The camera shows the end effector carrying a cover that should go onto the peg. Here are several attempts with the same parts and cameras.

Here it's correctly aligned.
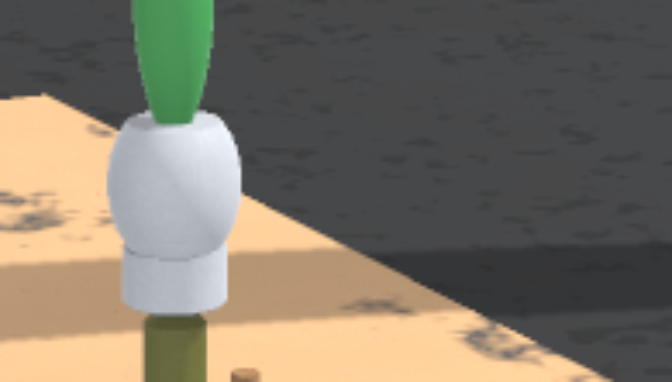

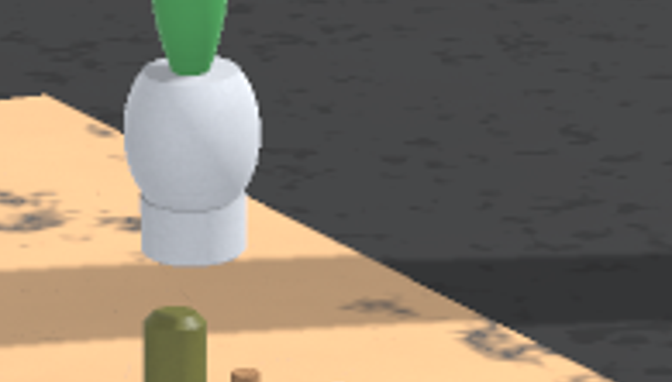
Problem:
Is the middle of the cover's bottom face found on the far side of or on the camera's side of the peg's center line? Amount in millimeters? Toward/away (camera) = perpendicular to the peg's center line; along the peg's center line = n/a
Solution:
4 mm to the camera's side

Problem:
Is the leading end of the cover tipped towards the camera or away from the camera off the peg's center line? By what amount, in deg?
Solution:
5° away

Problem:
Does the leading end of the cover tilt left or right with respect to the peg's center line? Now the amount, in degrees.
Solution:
1° right

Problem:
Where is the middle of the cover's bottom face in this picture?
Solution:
(193, 249)

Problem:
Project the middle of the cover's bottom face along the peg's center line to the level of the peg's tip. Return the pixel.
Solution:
(193, 320)

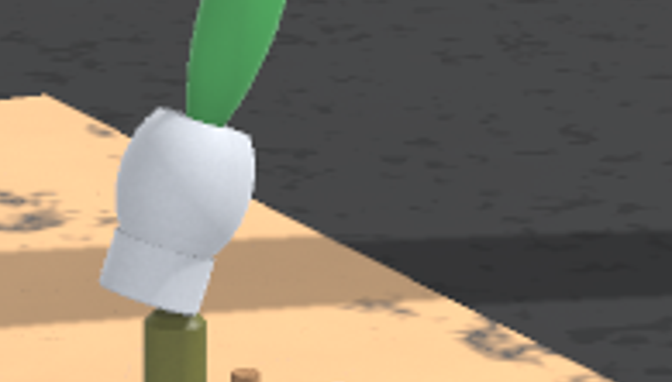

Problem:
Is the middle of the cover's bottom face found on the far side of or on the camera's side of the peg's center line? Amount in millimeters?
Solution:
2 mm to the camera's side

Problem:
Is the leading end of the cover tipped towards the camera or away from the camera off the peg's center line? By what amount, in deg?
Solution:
10° towards

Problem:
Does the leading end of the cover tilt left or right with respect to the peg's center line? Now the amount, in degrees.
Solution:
18° left

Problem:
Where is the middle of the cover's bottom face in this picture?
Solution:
(147, 299)

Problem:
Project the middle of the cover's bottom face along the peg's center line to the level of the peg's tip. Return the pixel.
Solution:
(147, 317)

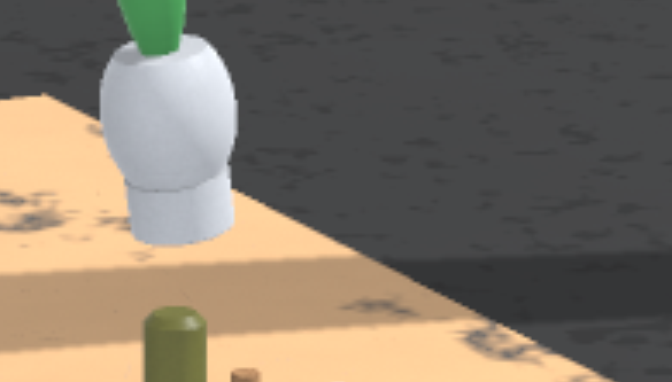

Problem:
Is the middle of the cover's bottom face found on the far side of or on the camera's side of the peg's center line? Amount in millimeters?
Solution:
1 mm to the camera's side

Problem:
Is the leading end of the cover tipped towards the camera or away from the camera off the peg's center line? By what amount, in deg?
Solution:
5° away

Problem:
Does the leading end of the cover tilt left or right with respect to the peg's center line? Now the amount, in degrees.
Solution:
7° right

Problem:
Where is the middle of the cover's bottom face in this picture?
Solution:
(183, 227)

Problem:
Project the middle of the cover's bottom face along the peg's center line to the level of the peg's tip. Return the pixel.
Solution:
(183, 313)

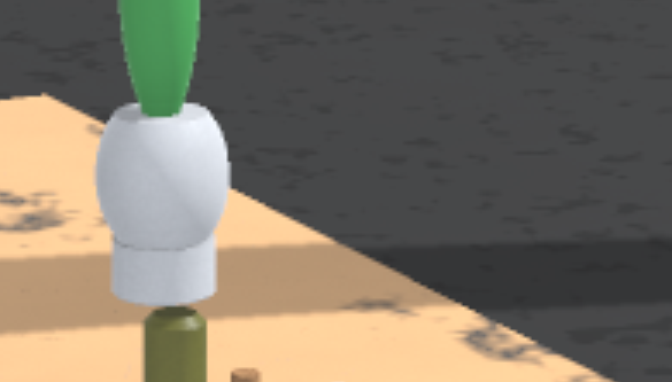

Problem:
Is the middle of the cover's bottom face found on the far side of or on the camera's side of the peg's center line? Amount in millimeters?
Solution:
3 mm to the far side

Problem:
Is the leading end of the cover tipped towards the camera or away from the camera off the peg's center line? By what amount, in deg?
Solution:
0°

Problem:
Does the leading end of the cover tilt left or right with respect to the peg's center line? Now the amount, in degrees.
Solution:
1° right

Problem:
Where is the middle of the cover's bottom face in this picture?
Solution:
(164, 291)

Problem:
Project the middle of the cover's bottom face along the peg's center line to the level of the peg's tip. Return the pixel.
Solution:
(164, 306)

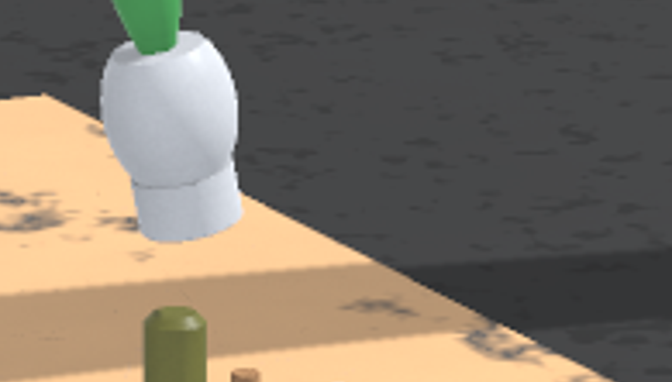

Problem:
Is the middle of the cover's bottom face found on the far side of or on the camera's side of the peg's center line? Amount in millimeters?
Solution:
2 mm to the far side

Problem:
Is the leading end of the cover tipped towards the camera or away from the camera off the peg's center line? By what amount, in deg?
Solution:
5° away

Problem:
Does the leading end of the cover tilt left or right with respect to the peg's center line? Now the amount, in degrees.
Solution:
10° right

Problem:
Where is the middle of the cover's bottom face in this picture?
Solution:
(191, 223)

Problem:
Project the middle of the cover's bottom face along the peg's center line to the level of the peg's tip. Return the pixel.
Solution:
(192, 309)
